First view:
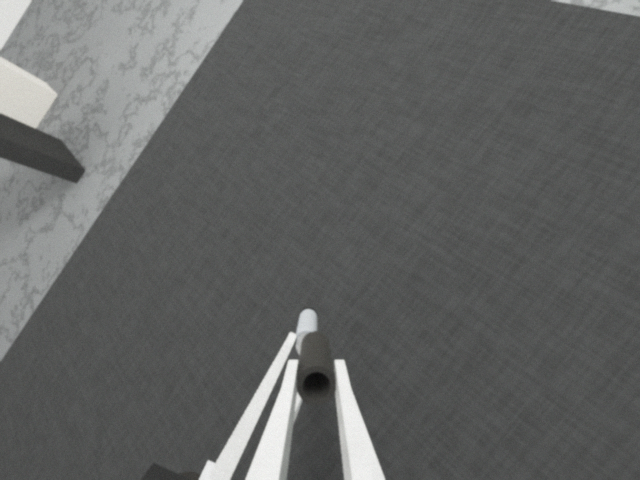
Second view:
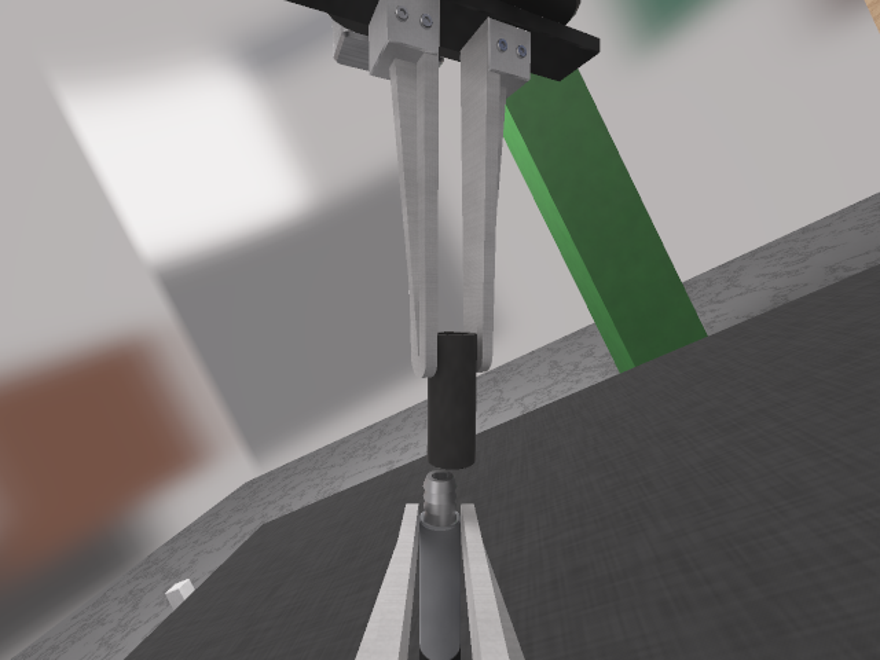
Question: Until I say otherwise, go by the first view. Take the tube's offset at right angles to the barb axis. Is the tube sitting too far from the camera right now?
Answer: No
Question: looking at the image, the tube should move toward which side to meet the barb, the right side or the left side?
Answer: the left side
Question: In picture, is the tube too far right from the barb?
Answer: Yes
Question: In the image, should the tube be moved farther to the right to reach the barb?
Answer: No
